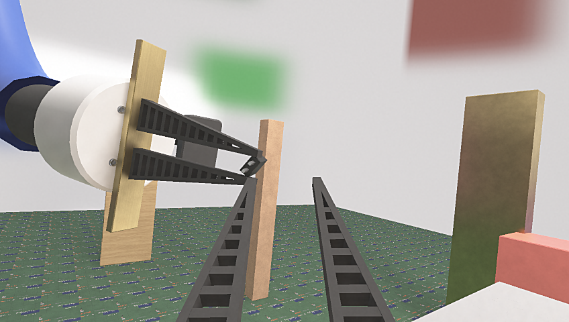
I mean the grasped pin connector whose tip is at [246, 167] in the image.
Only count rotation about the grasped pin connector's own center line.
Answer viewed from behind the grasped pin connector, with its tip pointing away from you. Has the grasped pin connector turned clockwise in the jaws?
No
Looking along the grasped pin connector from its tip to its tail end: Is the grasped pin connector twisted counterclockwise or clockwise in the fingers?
Clockwise
